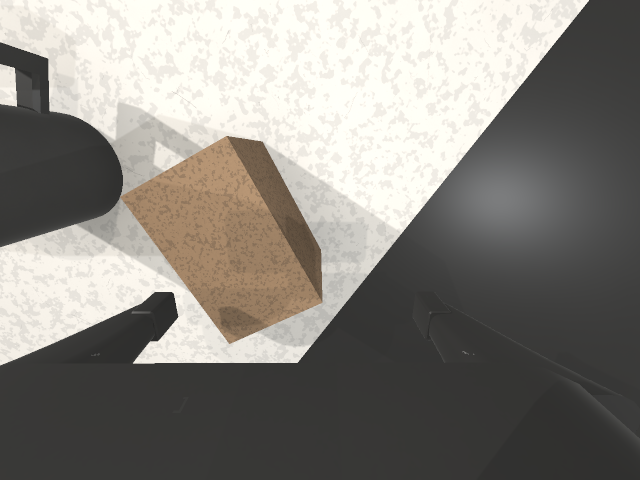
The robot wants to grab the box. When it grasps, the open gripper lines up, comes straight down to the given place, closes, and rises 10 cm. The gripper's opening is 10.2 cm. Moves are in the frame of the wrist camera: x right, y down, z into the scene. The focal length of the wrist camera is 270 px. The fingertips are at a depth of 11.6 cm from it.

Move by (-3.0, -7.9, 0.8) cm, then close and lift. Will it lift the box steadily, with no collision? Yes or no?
No

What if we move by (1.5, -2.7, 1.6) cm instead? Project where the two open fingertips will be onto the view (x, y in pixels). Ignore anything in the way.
(225, 242) and (432, 242)

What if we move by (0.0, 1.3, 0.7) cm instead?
(184, 329) and (408, 329)

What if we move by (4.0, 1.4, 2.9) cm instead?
(280, 318) and (469, 318)
